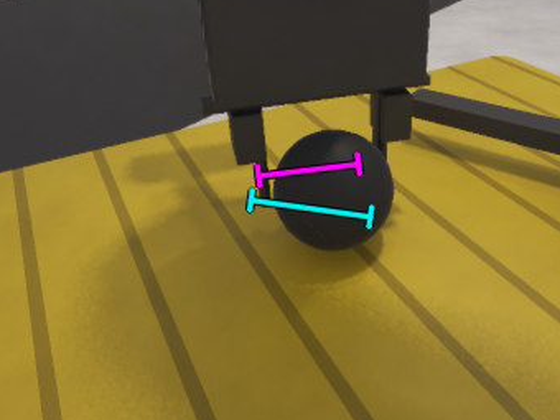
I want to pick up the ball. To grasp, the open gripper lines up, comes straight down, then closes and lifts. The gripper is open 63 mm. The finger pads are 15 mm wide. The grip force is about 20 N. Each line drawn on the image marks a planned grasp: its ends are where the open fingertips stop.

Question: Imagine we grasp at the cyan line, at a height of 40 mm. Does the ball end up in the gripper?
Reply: No
